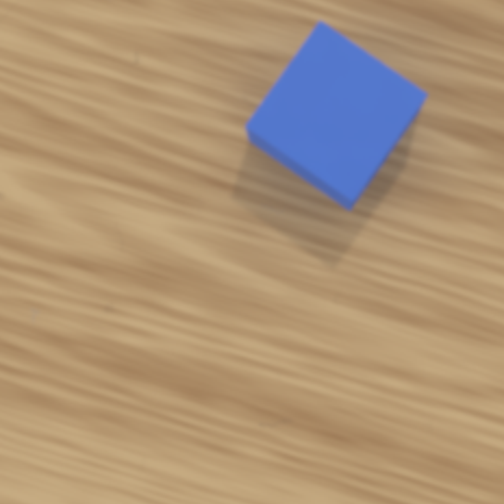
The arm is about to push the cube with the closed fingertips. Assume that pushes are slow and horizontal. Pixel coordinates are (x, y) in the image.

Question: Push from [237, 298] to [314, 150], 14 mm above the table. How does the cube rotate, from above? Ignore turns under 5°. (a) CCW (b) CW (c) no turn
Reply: c
